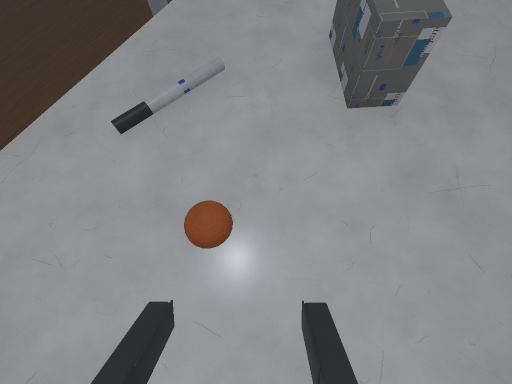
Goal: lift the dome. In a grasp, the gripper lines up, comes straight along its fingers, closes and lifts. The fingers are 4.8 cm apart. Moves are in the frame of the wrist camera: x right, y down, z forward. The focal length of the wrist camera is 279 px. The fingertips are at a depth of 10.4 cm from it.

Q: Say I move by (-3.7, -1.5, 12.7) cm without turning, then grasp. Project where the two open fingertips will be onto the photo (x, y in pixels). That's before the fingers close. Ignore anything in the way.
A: (174, 228) and (232, 228)

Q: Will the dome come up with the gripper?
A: No.

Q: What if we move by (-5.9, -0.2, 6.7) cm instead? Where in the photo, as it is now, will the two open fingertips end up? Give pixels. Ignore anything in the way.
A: (110, 262) and (187, 262)

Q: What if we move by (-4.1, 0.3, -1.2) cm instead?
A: (40, 337) and (182, 338)
